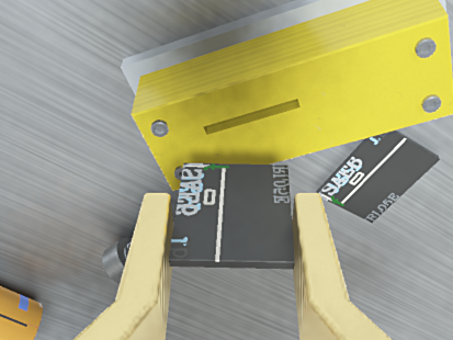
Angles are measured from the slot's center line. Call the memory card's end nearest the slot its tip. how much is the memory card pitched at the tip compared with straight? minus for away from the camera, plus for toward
-1.9°
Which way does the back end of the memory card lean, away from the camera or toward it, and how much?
Toward the camera, 1.9 degrees.
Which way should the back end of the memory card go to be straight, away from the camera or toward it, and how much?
Away from the camera, 1.9 degrees.
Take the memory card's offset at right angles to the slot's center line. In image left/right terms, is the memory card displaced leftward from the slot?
Yes
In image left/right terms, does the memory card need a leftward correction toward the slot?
No
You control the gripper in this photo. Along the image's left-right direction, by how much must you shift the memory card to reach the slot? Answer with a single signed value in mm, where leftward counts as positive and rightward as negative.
-3.8 mm
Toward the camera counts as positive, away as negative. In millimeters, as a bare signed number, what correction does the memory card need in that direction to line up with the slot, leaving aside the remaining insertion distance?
3.4
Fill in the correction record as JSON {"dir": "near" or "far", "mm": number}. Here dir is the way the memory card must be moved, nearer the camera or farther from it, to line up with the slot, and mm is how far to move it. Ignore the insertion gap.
{"dir": "near", "mm": 3.4}
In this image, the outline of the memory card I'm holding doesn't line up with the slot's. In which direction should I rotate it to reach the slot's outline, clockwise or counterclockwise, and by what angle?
Counterclockwise, 19.2°.
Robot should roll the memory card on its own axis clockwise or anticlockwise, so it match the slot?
anticlockwise
